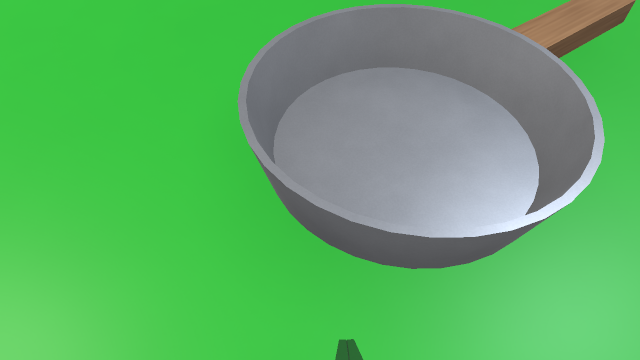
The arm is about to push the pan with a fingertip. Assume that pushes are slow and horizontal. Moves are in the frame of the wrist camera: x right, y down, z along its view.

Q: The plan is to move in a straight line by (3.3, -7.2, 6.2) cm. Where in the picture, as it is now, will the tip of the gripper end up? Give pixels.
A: (411, 144)

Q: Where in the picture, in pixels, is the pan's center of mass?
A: (416, 125)

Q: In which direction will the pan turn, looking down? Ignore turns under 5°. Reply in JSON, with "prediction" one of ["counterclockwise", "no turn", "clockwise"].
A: {"prediction": "no turn"}

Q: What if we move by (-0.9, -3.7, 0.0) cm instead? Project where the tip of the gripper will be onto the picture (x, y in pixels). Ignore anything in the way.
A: (315, 241)

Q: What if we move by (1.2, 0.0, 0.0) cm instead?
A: (385, 358)

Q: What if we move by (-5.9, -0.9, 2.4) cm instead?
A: (182, 307)
